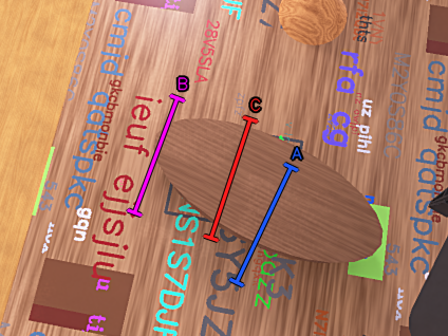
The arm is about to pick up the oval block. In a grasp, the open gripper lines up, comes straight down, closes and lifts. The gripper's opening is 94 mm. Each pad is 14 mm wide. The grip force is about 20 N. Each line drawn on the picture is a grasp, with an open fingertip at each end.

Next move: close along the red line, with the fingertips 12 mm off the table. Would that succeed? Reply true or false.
true
